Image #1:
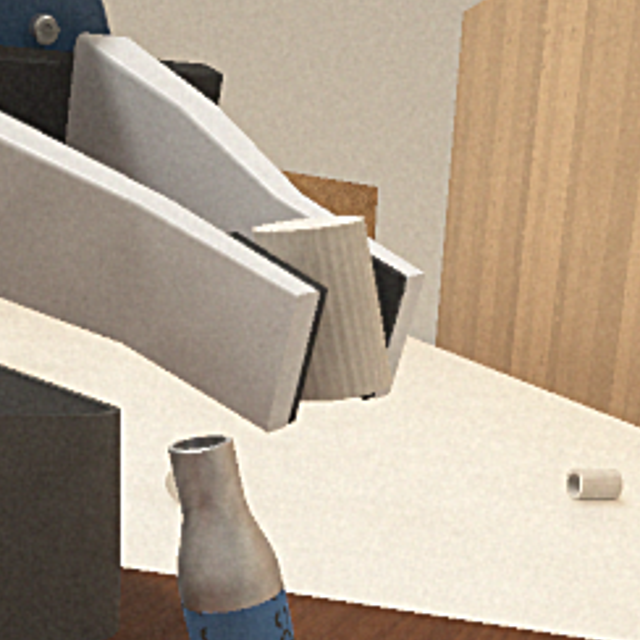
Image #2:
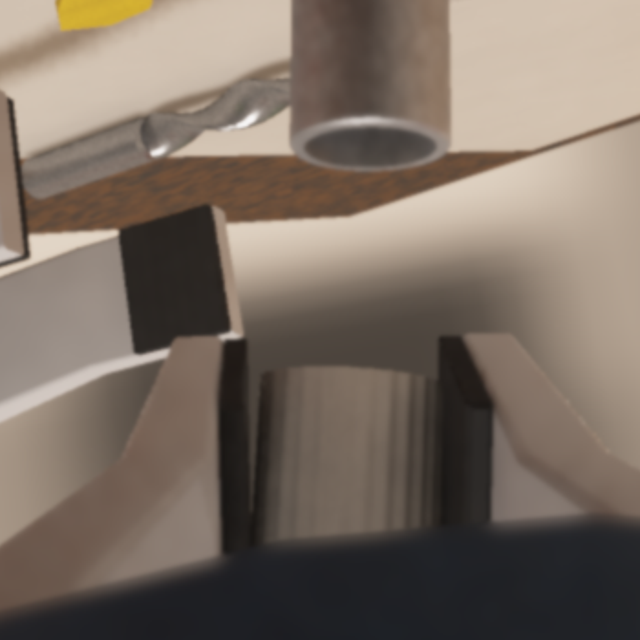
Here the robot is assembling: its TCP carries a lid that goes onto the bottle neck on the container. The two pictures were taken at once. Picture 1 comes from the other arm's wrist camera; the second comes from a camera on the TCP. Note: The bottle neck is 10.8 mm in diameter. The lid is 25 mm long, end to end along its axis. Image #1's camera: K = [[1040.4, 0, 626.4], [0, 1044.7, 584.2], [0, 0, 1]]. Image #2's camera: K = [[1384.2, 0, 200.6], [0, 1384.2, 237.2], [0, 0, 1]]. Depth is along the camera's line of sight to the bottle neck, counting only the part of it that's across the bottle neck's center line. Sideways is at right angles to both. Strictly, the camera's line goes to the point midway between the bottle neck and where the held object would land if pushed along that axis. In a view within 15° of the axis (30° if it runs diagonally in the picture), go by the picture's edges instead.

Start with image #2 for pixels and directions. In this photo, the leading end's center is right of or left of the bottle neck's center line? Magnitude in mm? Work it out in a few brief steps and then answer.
Leading end at (352,381), bottle neck at (370,148)
Gap along the axis ≈ 10.9 mm
Pushed straight on, it lands at (352,261)
Its miss has a component of 17.2 px left
Scale that way ≈ 12.89 px/mm
Offset = 17.2 / 12.89 = 1.3 mm
=> left, 1.3 mm
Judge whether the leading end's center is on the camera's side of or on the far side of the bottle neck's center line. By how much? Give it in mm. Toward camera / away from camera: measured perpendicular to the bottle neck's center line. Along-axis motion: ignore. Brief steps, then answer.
Image #2: leading end at (352,381), bottle neck at (370,148)
Image #1: leading end at (340,387), bottle neck at (200,442)
Let g be the gap along the axis, d the offset away from image #2's camera, and s the offset to the right in image #2
s ≈ -1.3 mm
In image #2 it looks 20.4 mm out along the axis: 0.95 g + 0.31 d = 20.4
In image #1 it looks 21.9 mm across the axis (right is positive): 0.7 d + 0.71 s = 21.9
Solving: g = 10.8 mm, d = 32.6 mm
=> far side, 32.6 mm
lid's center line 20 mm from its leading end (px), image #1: (314,255)
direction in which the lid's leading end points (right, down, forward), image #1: [0.07, 0.90, 0.43]
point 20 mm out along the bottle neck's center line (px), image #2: (370,449)
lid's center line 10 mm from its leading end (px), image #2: (346,497)
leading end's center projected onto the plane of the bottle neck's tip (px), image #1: (351,454)
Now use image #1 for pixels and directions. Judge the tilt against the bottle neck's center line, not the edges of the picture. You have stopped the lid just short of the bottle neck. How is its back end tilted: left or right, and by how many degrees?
Left, 2°
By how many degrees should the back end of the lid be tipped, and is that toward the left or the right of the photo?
2°, toward the right.
